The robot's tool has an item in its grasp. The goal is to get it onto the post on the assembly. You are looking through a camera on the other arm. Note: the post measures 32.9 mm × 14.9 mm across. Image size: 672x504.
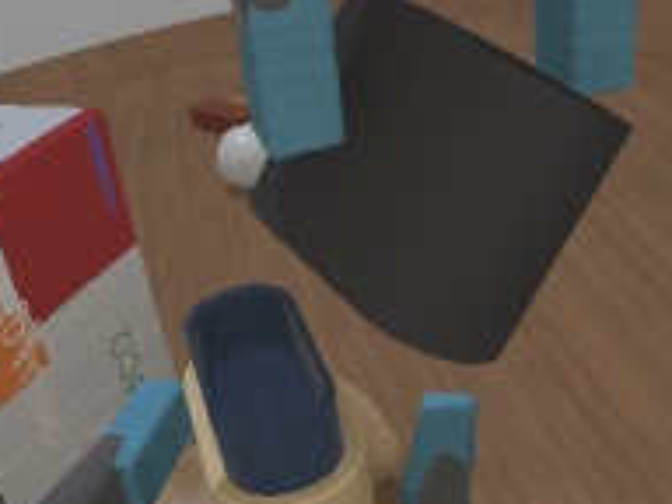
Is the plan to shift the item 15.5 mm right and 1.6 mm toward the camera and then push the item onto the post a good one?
No. That move goes the wrong way. Swing the item's back end 32.8 degrees left and 6.9 degrees toward the camera, pivoting on its leading end. Twist it 21.0 degrees clockwise, as seen from its back end. Move the item 15.5 mm left and 1.6 mm toward the camera. Then guide it straight on.
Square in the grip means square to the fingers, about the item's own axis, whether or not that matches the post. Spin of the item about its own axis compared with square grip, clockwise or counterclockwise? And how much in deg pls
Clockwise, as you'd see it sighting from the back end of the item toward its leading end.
Counterclockwise, 21.3 degrees
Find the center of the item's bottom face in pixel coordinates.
[369, 271]
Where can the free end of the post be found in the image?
[253, 353]
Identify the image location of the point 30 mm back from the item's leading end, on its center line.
[488, 45]
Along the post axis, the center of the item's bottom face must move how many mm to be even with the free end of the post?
7.6 mm
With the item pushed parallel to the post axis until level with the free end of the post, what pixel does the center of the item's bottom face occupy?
[375, 322]
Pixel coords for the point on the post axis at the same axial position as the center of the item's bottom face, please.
[241, 302]
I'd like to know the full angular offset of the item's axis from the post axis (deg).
33.5 degrees
